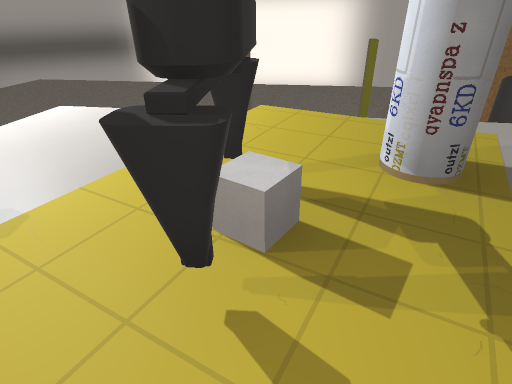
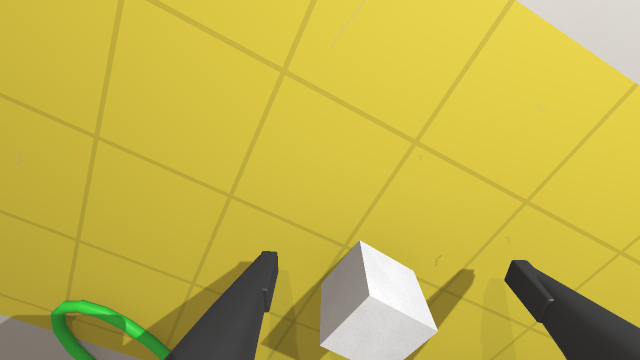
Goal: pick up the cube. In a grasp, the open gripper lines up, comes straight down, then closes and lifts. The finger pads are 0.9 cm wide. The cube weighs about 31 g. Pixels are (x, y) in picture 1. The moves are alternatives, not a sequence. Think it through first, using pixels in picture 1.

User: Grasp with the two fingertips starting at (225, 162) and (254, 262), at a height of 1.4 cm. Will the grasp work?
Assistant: Way in: clear.
The fingers overlap it by 1.9 cm from their tips.
They meet a corner or a slope.
That's too steep for friction to hold.
Answer: No

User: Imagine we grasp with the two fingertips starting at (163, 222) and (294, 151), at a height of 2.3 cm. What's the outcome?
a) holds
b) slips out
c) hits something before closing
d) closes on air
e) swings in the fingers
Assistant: Way in: clear.
The fingers overlap it by 0.9 cm from their tips.
Width at the pads: 3.2 cm
Once gripped, the pads press on it head-on.
Weight: about 31 g
Center of mass: (256, 198), 1.0 cm horizontally from the middle of where it's gripped
The pads can hold that.
Answer: a

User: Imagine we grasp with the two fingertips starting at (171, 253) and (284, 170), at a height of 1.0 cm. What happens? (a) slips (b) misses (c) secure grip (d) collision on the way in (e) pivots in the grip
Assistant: Way in: clear.
The fingers overlap it by 2.3 cm from their tips.
Width at the pads: 3.2 cm
Once gripped, the pads press on it head-on.
Weight: about 31 g
Center of mass: (256, 198), 1.1 cm horizontally from the middle of where it's gripped
The pads can hold that.
Answer: c

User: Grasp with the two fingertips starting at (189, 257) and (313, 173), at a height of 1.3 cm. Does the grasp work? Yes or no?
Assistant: Way in: clear.
The fingers overlap it by 1.9 cm from their tips.
Width at the pads: 3.2 cm
Once gripped, the pads press on it head-on.
Weight: about 31 g
Center of mass: (256, 198), 0.5 cm horizontally from the middle of where it's gripped
The pads can hold that.
Answer: Yes

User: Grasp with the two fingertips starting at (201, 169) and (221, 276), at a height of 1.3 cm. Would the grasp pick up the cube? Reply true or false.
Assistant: Way in: clear.
The fingers overlap it by 2.0 cm from their tips.
They meet a corner or a slope.
That's too steep for friction to hold.
Answer: false

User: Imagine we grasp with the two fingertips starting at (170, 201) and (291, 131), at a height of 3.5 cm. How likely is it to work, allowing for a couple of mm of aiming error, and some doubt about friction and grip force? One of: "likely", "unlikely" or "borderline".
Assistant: Way in: clear.
Between the pads: nothing. They close 0.3 cm short of it.
Answer: unlikely
